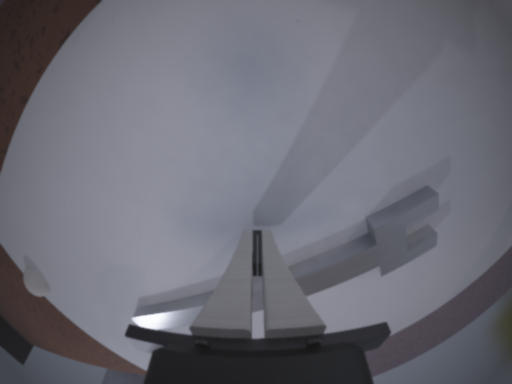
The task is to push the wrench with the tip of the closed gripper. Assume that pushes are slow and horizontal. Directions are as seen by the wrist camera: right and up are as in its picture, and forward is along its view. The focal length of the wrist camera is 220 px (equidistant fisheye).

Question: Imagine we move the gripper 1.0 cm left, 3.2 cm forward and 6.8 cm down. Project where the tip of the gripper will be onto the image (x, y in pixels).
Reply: (244, 310)

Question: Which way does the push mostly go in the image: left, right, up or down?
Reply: down

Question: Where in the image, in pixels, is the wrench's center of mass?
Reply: (280, 287)

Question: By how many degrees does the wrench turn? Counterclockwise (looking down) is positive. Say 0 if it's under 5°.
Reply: 14

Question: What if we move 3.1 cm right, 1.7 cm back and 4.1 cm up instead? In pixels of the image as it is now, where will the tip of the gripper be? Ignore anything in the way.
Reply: (319, 159)
